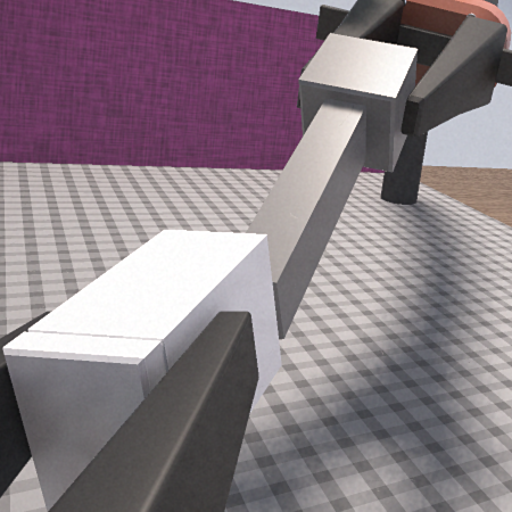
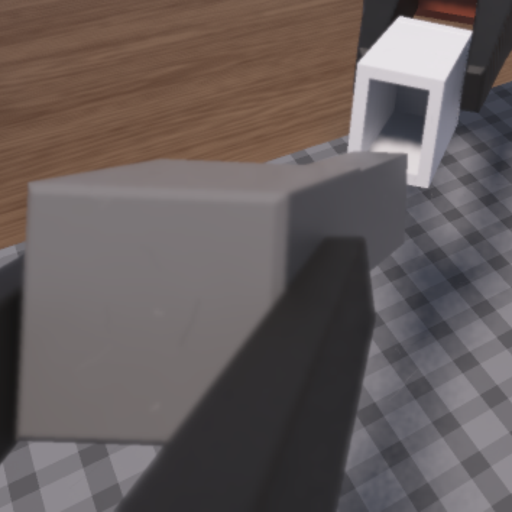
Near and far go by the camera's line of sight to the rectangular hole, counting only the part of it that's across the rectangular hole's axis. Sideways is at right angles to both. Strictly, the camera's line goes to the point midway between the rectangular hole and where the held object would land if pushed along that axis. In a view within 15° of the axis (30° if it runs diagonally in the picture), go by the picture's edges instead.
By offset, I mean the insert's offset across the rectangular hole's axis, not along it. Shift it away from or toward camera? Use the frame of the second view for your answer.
Toward
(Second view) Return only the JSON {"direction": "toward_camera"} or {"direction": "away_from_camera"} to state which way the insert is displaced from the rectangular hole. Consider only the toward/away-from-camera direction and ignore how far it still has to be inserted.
{"direction": "away_from_camera"}
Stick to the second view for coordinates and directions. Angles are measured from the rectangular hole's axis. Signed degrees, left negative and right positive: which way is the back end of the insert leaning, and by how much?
-10°
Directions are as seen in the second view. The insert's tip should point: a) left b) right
a
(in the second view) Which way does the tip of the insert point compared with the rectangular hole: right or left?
Right
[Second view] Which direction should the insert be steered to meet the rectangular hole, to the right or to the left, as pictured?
It should be steered to the left.
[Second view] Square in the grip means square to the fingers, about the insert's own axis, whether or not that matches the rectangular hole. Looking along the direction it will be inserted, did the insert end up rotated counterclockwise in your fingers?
No
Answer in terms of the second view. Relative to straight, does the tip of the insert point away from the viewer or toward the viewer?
away
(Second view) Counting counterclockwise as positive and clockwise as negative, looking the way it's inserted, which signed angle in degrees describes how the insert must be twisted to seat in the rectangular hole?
-9°
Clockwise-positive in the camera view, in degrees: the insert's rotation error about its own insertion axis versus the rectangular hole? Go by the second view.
-9°
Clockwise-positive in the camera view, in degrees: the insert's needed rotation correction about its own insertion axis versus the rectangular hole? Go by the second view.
9°
